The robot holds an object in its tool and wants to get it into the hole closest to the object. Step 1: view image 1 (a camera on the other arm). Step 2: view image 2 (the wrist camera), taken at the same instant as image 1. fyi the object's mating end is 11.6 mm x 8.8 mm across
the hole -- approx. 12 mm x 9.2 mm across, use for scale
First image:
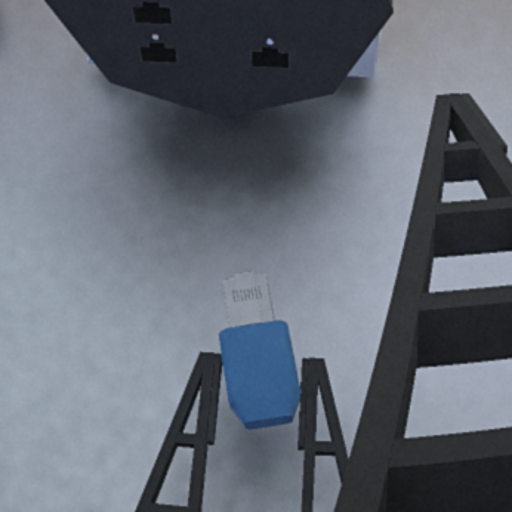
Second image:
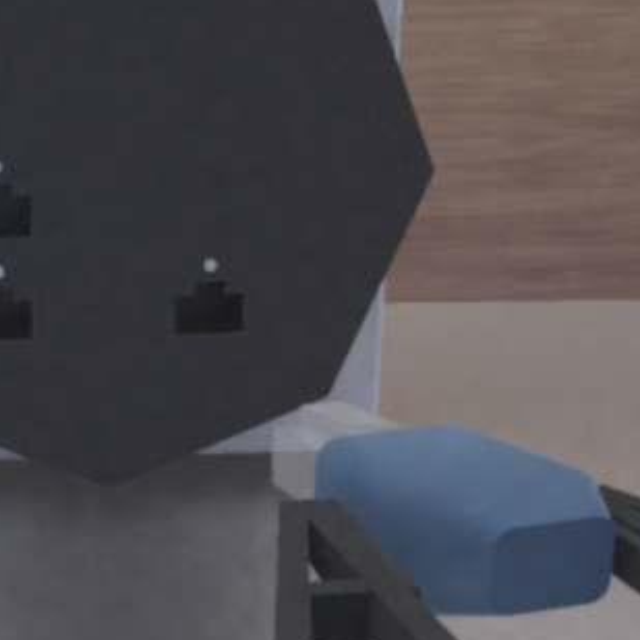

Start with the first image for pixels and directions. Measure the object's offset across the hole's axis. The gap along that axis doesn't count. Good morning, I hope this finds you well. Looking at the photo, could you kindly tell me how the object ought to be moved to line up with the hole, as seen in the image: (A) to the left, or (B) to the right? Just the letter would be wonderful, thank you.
B

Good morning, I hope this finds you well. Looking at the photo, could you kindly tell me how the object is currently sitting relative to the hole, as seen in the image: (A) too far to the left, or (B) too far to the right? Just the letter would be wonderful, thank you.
A

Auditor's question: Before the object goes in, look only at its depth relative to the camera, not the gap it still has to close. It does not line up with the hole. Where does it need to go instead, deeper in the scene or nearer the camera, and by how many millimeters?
Nearer the camera, 3.5 mm

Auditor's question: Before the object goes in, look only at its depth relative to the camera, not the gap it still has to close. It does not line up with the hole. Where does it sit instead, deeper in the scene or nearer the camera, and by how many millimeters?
Deeper in the scene, 3.5 mm

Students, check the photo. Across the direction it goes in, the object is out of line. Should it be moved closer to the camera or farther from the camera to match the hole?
Closer

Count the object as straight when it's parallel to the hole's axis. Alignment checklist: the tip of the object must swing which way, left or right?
right

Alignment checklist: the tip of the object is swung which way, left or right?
left
